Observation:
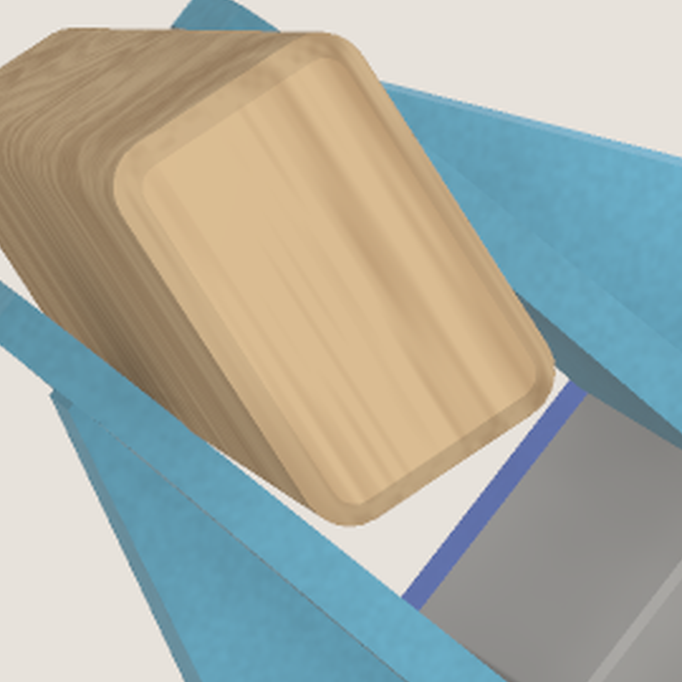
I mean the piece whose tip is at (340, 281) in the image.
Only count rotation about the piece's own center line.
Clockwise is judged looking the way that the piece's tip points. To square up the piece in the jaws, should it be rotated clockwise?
Yes
